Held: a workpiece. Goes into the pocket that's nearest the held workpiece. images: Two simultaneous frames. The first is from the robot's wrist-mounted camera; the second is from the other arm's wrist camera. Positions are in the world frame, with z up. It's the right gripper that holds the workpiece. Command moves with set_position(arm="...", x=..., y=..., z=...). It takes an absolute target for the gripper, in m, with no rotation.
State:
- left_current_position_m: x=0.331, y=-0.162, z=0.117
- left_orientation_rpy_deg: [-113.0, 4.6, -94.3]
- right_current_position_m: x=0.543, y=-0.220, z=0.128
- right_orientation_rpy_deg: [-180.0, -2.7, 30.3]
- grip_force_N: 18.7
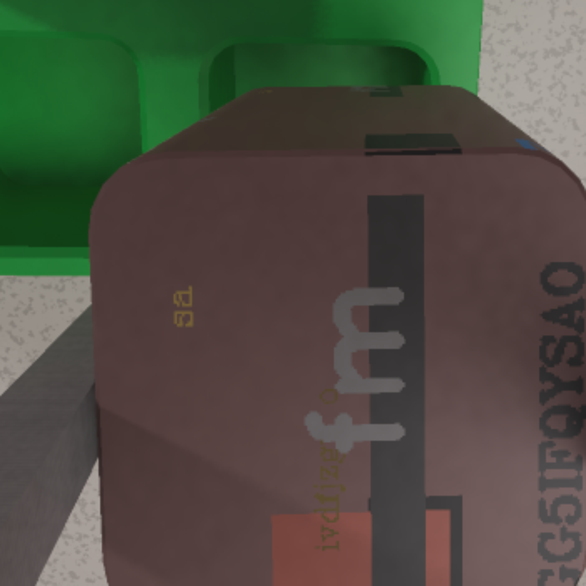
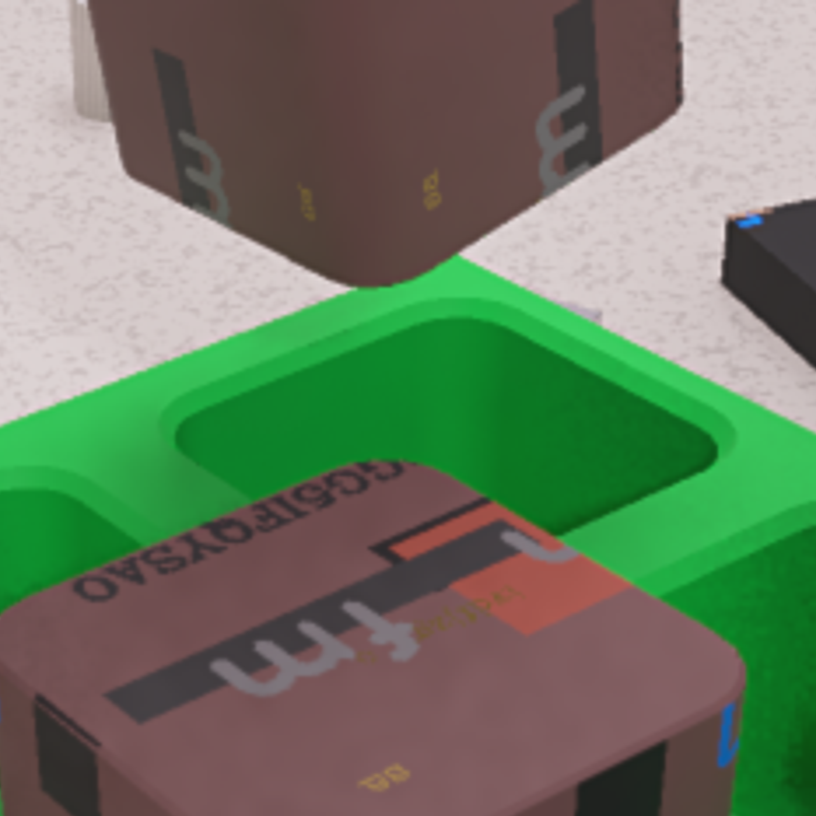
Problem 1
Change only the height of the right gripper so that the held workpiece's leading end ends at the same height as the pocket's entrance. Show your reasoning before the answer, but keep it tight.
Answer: Now at x=0.543, y=-0.220, z=0.128
Move by x=0.000, y=0.000, z=-0.036
x: 0.543 + 0.000 = 0.543
y: -0.220 + 0.000 = -0.220
z: 0.128 - 0.036 = 0.092
So: set_position(arm="right", x=0.543, y=-0.220, z=0.092)
